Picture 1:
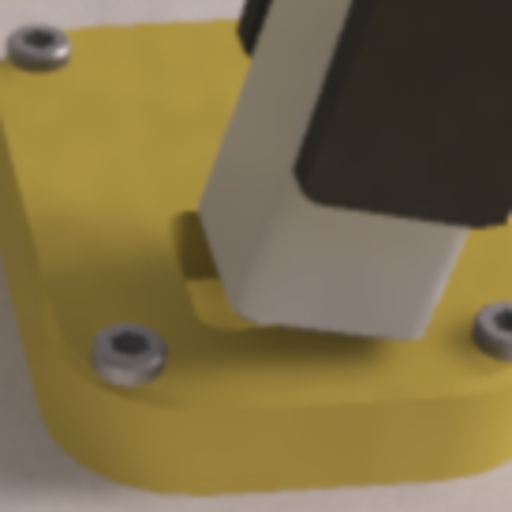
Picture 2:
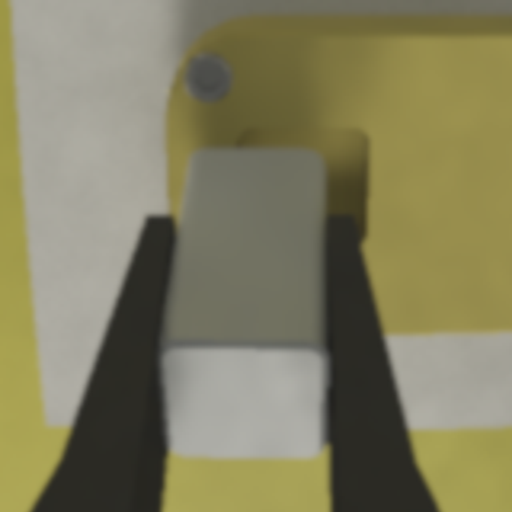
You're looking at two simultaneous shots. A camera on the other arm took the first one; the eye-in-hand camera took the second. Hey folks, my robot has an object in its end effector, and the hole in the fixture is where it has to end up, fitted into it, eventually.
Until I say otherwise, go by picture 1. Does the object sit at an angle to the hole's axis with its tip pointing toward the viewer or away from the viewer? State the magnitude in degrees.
2.9 deg toward
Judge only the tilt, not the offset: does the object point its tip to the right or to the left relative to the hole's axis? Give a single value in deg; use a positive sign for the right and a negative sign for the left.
-12.2
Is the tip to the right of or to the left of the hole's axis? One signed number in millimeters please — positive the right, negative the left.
2.1
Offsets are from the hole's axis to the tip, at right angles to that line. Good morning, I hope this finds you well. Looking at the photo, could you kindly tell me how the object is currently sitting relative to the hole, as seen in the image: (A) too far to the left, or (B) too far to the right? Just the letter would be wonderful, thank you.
B
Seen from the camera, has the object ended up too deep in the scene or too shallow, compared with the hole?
Too shallow
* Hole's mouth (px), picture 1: (280, 264)
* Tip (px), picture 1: (306, 273)
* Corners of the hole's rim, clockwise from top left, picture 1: (162, 212), (354, 202), (404, 319), (201, 331)
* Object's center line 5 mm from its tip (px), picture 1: (327, 221)
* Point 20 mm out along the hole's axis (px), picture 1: (308, 46)
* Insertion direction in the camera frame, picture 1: [0.00, 0.79, 0.62]
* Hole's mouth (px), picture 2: (303, 189)
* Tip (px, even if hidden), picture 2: (257, 202)
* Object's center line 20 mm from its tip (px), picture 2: (250, 309)
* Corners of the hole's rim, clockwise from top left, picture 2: (237, 127), (370, 127), (367, 249), (238, 249)
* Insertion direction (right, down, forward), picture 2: [0.00, -0.26, 0.97]
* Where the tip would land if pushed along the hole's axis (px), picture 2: (257, 193)
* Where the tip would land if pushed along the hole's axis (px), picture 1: (302, 305)
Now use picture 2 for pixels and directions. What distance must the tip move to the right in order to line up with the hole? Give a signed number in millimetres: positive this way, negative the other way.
5.5
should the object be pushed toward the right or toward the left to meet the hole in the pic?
toward the right
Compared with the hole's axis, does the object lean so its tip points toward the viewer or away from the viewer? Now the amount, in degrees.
12.5 deg toward
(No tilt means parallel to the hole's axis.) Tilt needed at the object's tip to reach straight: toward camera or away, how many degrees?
Away, 12.5°
